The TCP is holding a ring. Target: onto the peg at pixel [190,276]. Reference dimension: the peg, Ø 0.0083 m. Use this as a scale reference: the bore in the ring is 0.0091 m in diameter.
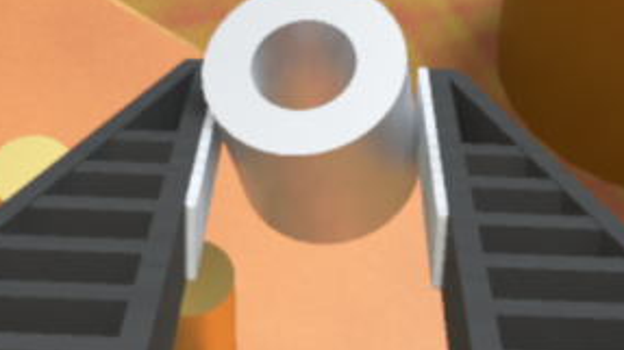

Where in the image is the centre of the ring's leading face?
[330, 163]

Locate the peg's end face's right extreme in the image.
[234, 276]

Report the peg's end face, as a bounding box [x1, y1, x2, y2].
[145, 238, 234, 316]

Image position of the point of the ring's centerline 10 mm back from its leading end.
[316, 110]

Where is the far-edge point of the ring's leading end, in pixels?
[327, 86]

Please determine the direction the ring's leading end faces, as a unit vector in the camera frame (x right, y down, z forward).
[0.11, 0.51, 0.85]

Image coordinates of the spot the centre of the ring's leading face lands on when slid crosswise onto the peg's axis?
[187, 246]

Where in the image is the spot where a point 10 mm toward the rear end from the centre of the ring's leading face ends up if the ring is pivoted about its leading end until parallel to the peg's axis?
[336, 98]

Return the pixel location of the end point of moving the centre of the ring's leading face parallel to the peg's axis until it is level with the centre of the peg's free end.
[328, 194]

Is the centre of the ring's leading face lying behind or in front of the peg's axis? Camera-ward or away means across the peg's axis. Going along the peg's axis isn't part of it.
Behind

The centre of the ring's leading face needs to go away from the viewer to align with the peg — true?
No

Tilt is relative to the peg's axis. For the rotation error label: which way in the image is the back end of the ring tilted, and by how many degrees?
Left, 10°

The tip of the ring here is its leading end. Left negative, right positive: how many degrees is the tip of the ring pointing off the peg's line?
10°

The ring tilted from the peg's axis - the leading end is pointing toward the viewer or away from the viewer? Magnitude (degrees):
7 degrees away

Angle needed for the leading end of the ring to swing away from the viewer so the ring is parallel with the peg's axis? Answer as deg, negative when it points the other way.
-7
